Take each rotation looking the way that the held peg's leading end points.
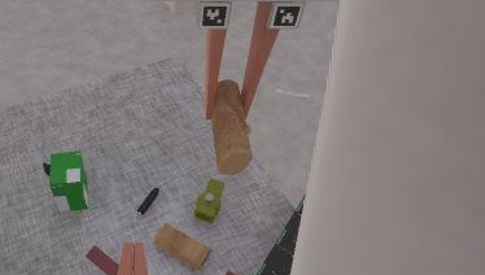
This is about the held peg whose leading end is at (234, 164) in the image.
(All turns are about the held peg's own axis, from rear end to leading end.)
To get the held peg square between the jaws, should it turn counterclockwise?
No
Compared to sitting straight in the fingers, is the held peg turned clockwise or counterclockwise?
Counterclockwise
